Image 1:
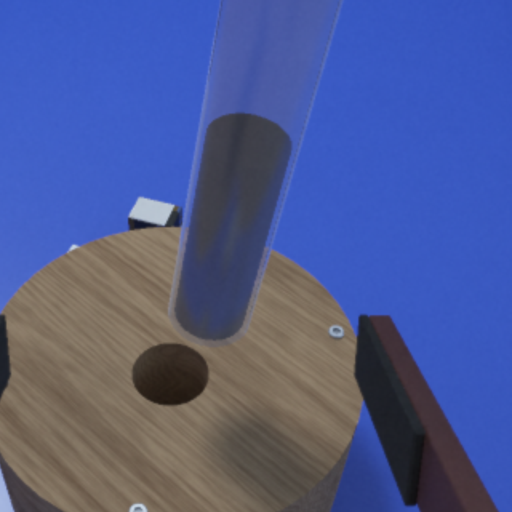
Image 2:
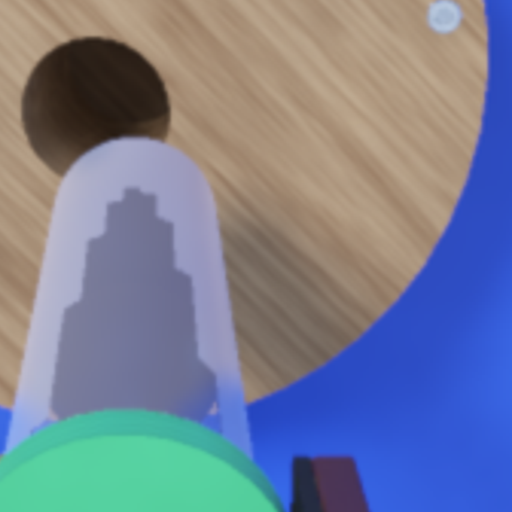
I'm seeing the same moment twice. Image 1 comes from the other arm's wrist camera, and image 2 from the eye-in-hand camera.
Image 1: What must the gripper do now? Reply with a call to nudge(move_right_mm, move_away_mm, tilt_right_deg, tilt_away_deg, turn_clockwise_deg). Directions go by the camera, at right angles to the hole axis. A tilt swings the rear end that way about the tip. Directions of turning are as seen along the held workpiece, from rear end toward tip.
nudge(-13.3, 8.1, -7, 0, 0)
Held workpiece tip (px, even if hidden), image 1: x=208, y=316
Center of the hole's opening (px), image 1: x=170, y=373
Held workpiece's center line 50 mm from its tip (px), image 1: x=233, y=205
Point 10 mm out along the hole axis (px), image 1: x=170, y=357
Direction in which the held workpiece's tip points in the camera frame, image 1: [-0.13, 0.67, 0.73]
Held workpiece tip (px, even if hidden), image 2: x=134, y=216
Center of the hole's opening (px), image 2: x=95, y=113
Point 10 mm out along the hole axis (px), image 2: x=87, y=124
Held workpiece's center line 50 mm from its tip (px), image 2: x=132, y=310
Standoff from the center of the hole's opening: 44.0 mm
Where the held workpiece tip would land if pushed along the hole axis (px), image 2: x=161, y=156
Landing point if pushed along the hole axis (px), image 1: x=205, y=391
